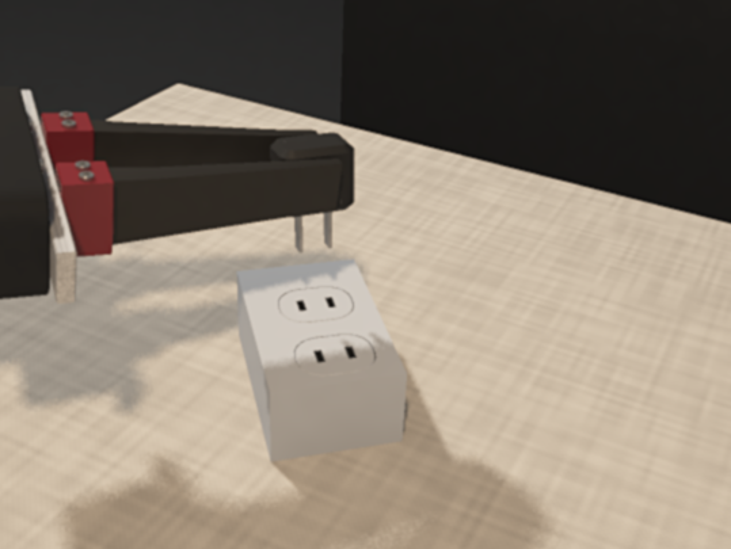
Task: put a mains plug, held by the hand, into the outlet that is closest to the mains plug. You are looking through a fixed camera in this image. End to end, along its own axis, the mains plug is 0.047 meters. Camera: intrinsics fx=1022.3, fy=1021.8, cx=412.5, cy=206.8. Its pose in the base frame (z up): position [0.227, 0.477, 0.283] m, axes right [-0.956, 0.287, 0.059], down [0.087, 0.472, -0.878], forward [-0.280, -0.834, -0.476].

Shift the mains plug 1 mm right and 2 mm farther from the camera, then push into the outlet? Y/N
No. Swing the mains plug's back end 5.6° closer to the camera, pivoting on its leading end. Turn it 7.0° clockwise, as seen from its back end. Then make that move, and push it straight in.
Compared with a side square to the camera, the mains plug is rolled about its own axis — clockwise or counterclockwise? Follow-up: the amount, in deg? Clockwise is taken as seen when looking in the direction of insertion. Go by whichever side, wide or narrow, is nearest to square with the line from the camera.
18.6° counterclockwise
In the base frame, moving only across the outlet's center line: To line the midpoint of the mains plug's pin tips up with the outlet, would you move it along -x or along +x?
-x
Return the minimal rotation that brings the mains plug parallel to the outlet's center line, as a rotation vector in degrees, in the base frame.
[-6, 0, 0]
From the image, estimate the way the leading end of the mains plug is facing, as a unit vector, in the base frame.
[0.00, 0.10, -1.00]
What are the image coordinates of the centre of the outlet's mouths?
(316, 304)
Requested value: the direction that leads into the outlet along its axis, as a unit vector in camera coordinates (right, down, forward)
[-0.06, 0.88, 0.48]
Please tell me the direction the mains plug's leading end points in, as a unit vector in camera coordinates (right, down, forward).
[-0.03, 0.92, 0.39]
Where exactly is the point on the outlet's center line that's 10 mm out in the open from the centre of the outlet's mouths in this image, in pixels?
(316, 284)
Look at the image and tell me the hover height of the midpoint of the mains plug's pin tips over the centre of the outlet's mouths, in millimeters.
29
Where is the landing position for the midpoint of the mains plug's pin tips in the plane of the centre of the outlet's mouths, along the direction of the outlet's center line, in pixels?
(312, 305)
